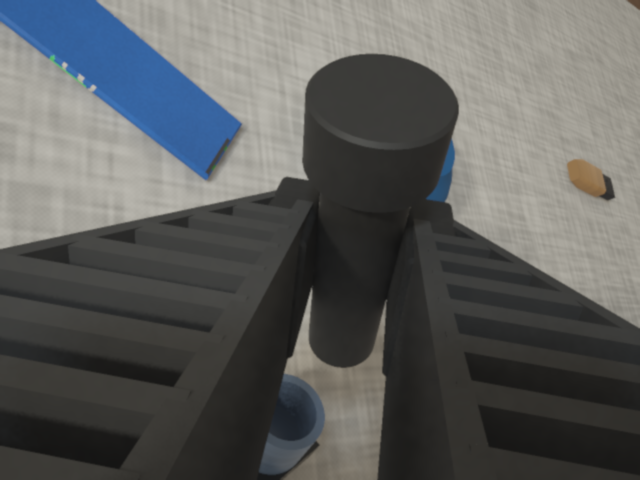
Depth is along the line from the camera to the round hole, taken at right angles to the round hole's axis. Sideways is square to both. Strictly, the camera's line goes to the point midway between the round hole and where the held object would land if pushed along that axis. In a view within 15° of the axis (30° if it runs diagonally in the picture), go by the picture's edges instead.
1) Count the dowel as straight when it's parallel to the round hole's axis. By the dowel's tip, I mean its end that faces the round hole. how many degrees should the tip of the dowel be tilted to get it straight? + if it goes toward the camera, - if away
+13.4°
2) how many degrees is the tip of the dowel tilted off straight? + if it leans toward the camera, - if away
-13.4°
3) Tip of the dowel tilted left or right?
Right
